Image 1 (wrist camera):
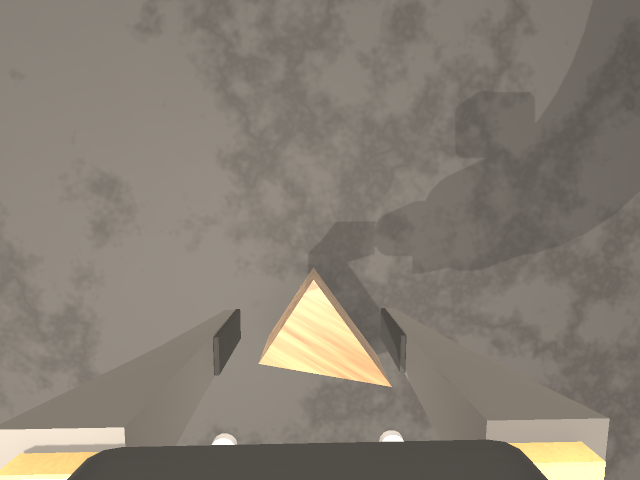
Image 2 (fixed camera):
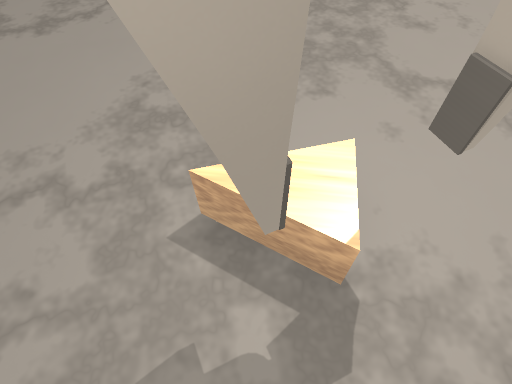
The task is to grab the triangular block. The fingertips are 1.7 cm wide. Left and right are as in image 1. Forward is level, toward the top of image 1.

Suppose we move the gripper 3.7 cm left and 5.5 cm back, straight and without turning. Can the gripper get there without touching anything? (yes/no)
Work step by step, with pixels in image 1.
Path of the gripper's tip: [311, 323] to [245, 419]
Height above the table: 8.1 cm to 8.1 cm
Nothing is in the way.
Answer: yes

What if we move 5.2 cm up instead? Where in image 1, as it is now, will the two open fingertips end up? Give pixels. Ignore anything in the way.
[200, 383] and [417, 380]

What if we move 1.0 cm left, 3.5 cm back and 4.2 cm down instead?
[243, 347] and [350, 346]

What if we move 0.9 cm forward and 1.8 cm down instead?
[248, 297] and [373, 296]

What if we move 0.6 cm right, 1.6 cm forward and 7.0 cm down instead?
[271, 269] and [366, 269]
